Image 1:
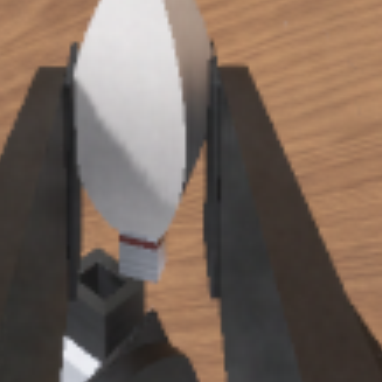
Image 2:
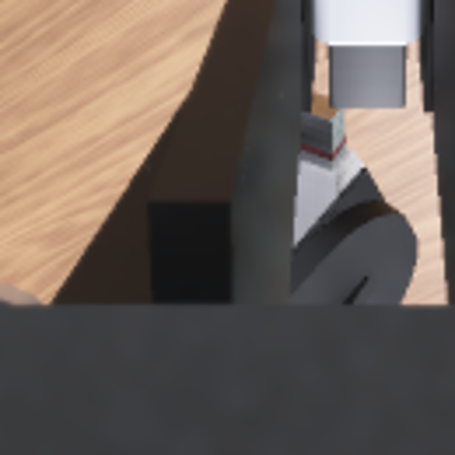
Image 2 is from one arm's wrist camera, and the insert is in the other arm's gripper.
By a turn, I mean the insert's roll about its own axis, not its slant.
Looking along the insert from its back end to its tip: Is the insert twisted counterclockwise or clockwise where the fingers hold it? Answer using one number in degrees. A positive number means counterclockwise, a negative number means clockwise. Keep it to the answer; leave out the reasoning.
-18
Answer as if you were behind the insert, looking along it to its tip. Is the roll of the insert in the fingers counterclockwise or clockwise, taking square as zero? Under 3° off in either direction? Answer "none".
Clockwise
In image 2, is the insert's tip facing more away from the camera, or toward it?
Toward
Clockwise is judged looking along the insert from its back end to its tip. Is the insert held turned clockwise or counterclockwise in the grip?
Clockwise
